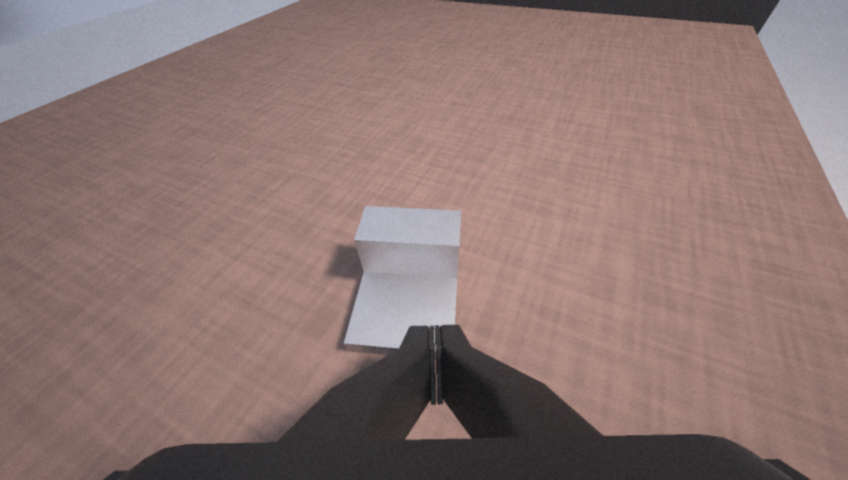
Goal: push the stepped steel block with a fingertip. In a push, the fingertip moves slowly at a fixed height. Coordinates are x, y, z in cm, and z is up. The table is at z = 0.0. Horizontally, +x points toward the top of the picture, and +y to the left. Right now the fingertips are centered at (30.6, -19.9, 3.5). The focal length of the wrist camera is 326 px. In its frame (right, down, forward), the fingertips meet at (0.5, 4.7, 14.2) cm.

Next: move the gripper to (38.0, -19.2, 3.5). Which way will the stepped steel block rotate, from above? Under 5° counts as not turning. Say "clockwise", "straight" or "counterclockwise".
counterclockwise

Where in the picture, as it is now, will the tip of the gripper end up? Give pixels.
(420, 225)

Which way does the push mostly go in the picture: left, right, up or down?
up
